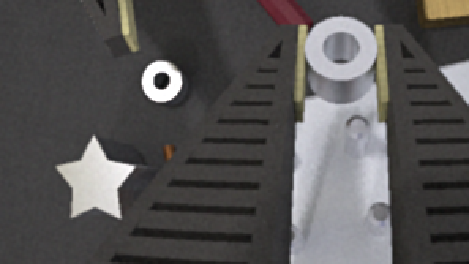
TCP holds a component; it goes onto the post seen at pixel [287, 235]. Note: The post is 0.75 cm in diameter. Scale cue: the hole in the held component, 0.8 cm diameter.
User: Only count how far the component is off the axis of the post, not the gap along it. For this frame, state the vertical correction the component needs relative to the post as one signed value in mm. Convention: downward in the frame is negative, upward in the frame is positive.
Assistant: -33.0 mm
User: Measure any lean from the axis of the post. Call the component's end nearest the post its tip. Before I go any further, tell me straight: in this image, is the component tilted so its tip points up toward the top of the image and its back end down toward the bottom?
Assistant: No
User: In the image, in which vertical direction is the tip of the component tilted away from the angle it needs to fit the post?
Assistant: Down
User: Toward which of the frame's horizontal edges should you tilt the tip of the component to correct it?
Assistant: Toward the top edge
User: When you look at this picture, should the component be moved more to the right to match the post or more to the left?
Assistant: left
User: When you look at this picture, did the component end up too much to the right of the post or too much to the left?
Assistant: right
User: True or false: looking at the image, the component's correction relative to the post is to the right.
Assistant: False
